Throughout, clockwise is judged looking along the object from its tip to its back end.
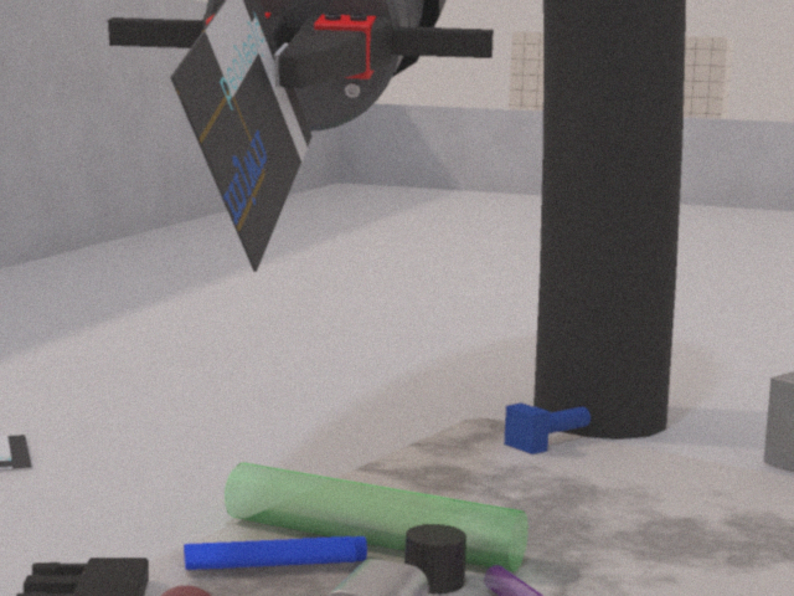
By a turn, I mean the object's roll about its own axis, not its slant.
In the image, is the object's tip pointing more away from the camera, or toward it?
Toward
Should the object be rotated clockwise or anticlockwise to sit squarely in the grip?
Clockwise
